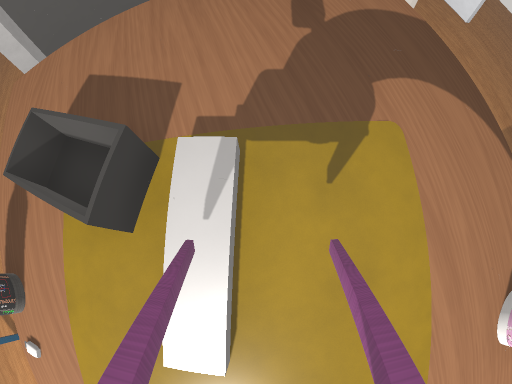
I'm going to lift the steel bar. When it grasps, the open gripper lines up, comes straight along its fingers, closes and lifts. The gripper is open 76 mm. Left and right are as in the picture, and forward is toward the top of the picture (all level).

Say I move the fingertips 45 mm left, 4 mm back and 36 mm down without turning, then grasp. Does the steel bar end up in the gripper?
Yes

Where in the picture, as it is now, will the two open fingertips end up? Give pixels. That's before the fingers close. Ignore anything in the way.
(149, 248) and (251, 252)

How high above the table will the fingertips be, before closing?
9 mm

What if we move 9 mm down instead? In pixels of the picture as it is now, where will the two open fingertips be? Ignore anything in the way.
(198, 245) and (325, 245)

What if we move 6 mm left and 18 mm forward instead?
(185, 214) and (318, 214)

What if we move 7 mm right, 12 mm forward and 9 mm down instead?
(209, 226) and (336, 225)

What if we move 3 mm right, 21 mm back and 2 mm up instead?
(198, 282) and (337, 281)

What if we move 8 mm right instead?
(207, 245) and (342, 244)

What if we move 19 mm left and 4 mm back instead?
(163, 250) and (296, 253)
